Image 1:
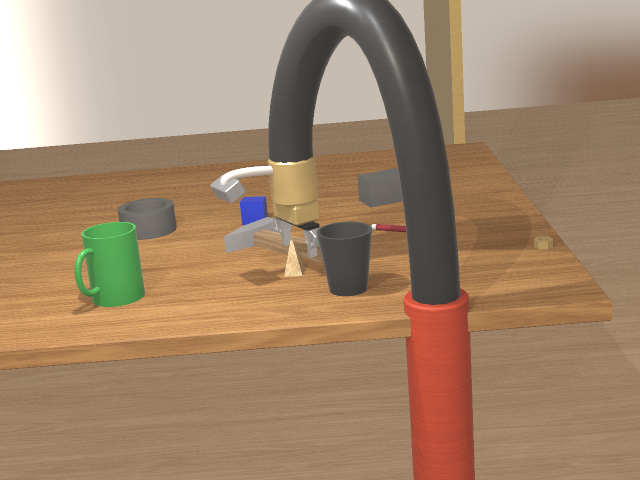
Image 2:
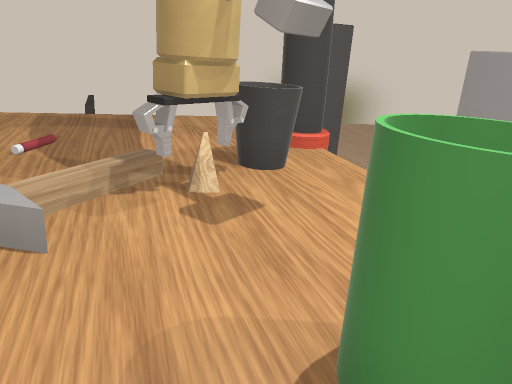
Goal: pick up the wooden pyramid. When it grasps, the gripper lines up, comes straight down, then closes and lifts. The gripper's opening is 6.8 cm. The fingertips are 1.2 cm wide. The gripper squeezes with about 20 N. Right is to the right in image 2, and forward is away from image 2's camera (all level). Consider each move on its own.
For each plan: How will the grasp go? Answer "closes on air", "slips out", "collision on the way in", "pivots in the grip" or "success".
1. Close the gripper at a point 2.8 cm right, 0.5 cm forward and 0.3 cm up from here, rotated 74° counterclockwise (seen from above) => closes on air
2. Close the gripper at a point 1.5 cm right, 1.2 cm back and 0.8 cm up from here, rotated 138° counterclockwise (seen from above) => success
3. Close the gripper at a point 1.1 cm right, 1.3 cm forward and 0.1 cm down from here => collision on the way in
